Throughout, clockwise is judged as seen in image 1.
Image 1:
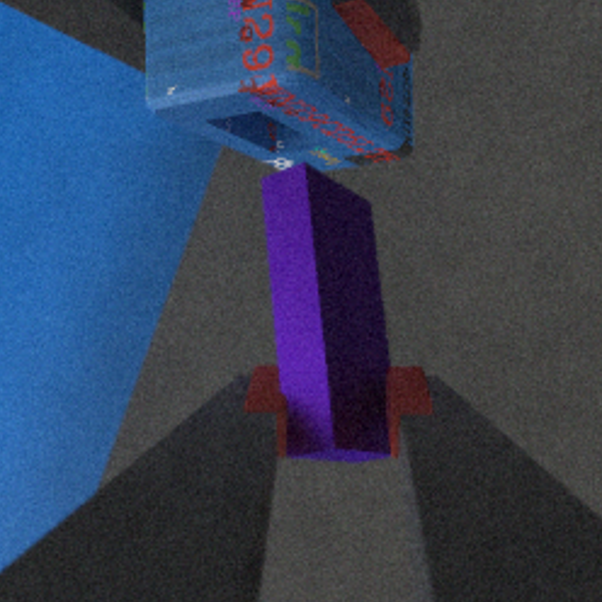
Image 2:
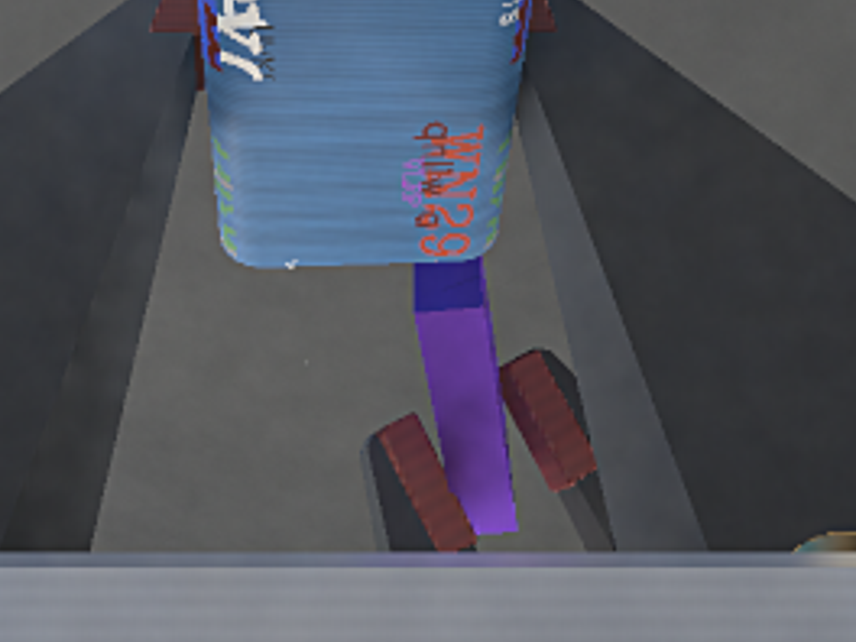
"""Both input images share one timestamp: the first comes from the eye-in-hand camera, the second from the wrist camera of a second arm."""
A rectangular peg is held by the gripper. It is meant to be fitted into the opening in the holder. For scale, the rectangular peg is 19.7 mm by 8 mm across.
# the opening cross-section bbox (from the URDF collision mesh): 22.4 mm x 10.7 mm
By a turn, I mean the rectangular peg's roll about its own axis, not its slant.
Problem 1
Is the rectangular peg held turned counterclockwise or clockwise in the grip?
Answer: counterclockwise
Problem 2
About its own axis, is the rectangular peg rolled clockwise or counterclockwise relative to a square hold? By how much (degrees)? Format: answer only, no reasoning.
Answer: counterclockwise, 32 degrees
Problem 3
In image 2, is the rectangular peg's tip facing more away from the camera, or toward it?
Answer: toward
